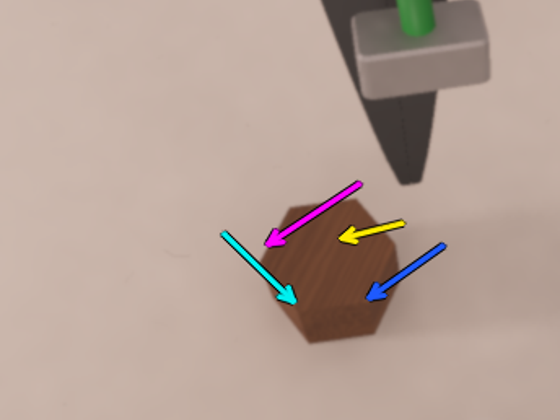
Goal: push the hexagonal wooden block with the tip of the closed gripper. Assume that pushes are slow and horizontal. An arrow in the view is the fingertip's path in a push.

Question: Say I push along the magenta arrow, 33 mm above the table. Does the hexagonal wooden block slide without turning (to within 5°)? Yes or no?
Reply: No
